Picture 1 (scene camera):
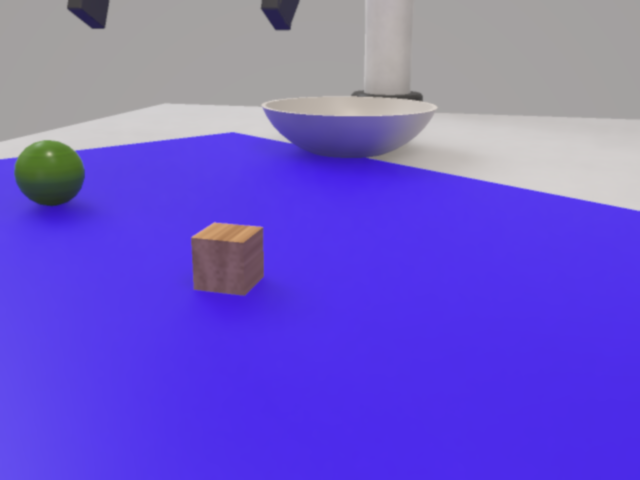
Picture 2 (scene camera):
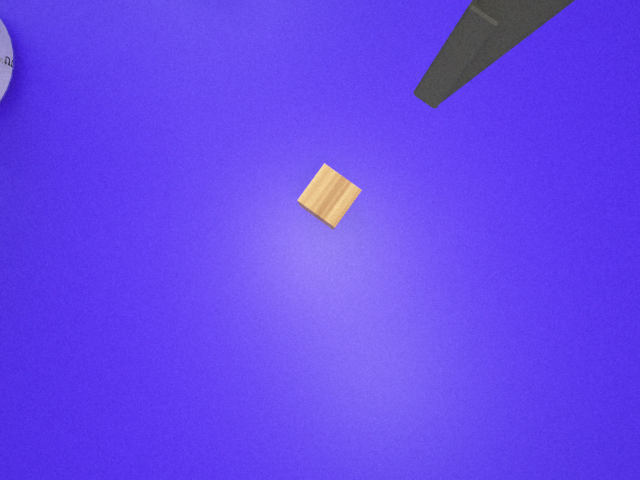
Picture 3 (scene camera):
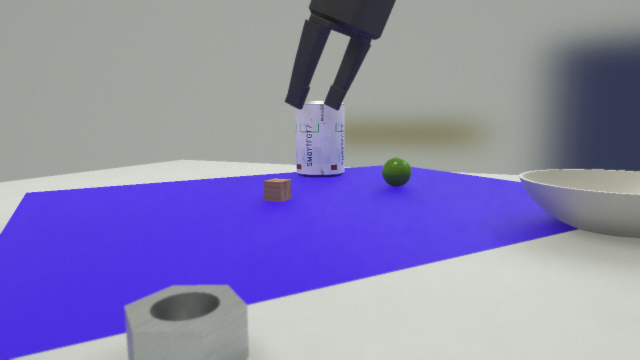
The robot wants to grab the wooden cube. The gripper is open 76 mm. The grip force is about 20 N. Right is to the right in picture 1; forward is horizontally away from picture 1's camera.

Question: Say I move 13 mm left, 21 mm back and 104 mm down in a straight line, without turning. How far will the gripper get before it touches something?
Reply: About 80 mm
